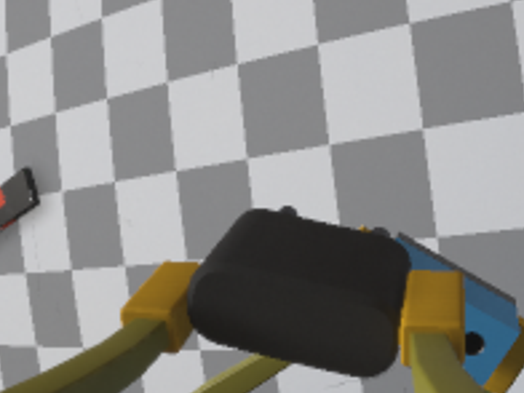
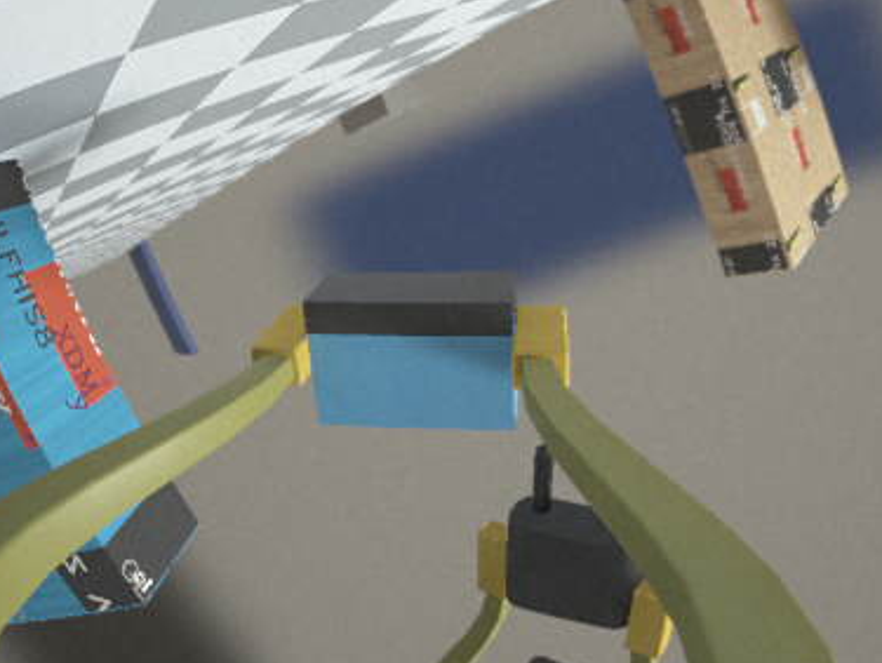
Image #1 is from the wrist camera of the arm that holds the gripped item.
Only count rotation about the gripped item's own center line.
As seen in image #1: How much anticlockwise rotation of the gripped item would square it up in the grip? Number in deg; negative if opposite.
+12

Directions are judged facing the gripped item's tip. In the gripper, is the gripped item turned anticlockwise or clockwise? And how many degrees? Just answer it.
Anticlockwise, 12°

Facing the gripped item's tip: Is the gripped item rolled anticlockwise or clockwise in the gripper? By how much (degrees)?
Anticlockwise, 12°

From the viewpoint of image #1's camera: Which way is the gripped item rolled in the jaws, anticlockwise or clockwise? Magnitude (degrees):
Clockwise, 12°
